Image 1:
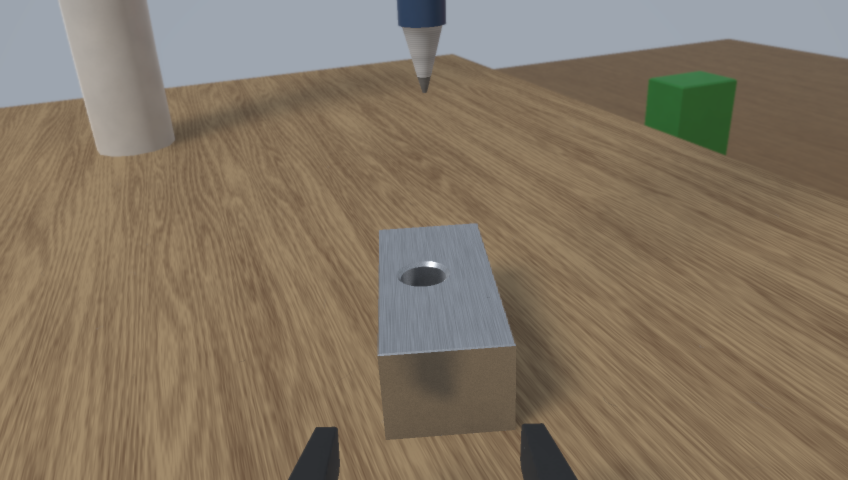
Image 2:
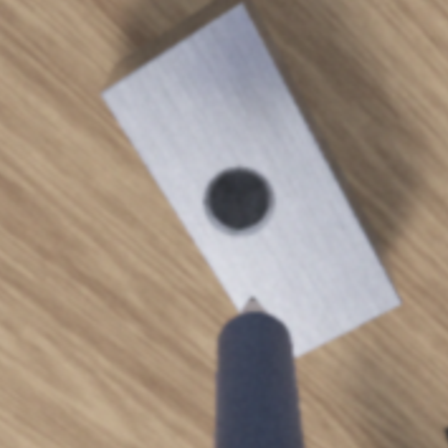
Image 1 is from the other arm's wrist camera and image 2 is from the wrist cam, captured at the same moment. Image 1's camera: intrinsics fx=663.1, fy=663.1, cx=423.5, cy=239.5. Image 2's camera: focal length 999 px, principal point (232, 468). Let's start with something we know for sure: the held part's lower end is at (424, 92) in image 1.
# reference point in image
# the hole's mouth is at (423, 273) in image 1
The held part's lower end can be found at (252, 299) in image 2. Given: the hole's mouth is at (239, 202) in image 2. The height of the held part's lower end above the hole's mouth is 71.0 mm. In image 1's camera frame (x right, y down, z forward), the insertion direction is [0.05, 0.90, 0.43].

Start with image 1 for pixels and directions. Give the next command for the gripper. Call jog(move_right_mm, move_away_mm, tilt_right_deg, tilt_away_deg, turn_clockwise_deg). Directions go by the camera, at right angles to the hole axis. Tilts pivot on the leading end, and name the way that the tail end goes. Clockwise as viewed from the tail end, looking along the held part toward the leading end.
jog(-4.2, -0.3, -1, 1, 0)
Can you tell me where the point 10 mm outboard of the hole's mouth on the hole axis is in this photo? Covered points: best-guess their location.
(421, 250)
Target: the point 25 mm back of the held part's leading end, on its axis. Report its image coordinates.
(421, 17)
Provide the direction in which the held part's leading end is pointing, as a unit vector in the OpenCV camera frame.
[0.04, 0.90, 0.44]
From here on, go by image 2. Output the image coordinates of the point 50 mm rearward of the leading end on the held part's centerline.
(257, 413)
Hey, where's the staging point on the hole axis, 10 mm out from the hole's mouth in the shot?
(238, 214)
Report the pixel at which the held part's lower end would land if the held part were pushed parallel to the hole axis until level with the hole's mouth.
(251, 194)
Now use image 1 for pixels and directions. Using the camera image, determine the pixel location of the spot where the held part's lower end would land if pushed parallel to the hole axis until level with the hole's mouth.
(433, 272)
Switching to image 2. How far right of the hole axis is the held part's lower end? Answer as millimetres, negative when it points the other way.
3.5
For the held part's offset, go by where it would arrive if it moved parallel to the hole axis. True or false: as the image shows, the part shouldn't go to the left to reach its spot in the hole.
False
